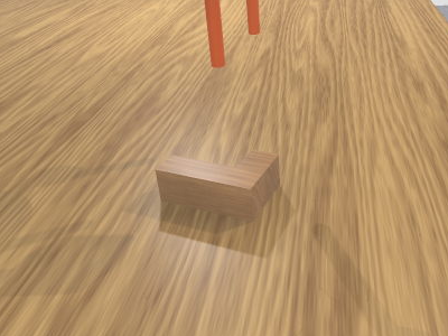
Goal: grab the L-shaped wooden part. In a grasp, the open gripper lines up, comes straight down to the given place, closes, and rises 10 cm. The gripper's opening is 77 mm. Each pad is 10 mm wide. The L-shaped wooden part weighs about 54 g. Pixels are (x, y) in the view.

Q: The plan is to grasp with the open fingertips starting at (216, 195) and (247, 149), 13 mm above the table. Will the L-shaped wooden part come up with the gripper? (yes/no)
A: no
